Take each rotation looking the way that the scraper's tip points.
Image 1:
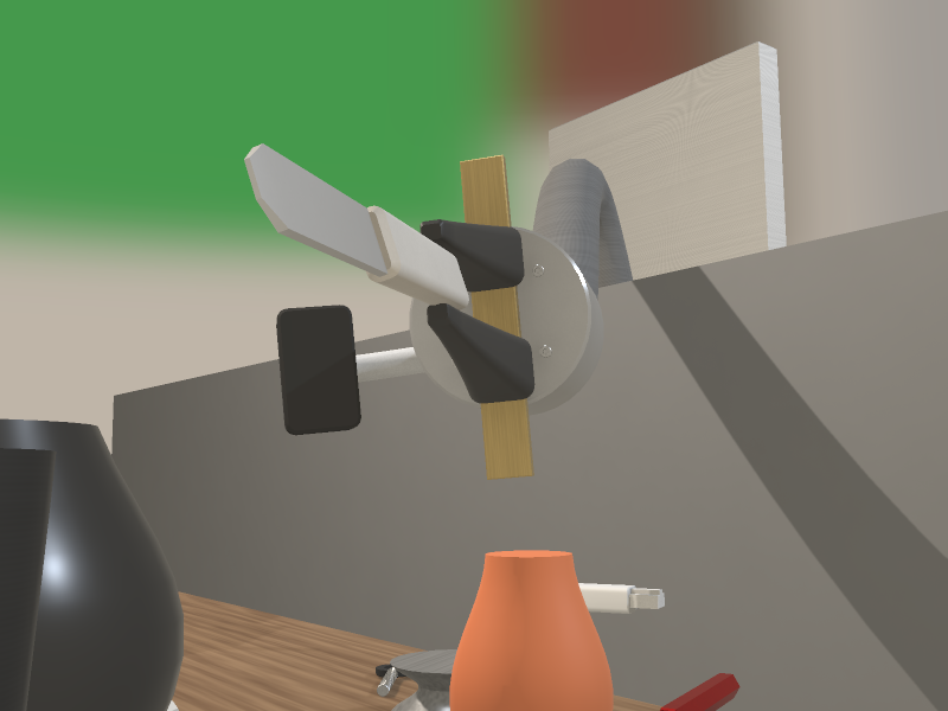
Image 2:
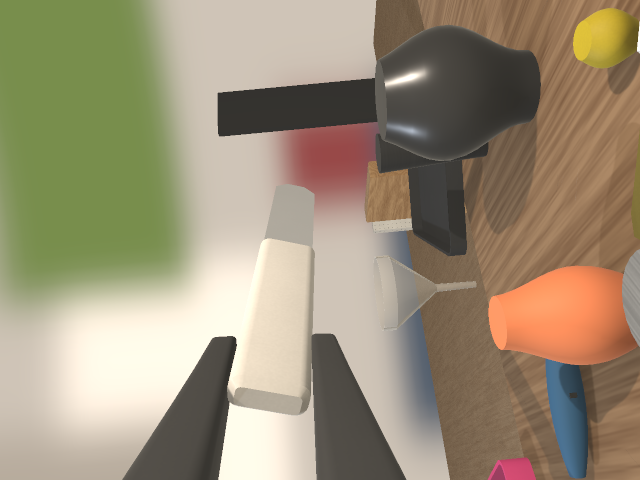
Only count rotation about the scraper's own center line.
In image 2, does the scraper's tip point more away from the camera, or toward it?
away

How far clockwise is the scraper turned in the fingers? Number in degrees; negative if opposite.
13

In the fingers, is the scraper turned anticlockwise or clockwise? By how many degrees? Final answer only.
13 degrees clockwise
